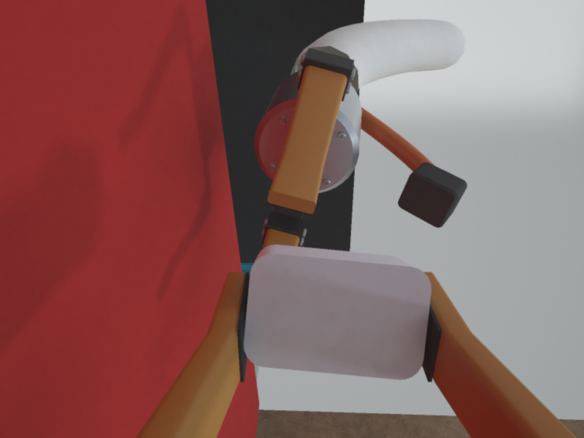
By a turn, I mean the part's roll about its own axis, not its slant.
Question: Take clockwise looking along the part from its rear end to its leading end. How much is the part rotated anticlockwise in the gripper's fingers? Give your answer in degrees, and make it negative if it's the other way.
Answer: -5
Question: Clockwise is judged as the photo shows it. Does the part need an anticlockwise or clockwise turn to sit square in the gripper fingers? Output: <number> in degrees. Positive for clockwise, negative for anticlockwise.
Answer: -5
